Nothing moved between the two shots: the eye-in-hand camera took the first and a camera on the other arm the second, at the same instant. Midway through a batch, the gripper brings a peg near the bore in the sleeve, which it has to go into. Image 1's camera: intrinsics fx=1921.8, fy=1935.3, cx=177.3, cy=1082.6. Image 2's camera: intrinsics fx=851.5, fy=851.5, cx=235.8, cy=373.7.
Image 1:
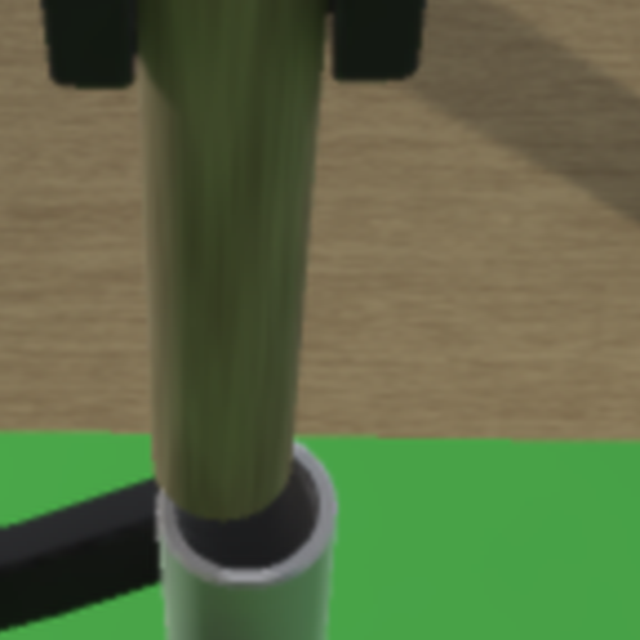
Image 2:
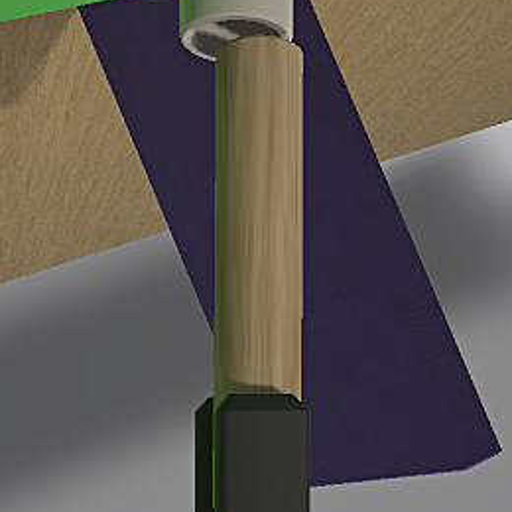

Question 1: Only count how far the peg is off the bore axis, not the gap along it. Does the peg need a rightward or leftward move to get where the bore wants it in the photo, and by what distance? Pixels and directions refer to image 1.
Rightward, 2 mm
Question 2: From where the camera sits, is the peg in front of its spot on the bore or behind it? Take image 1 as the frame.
behind
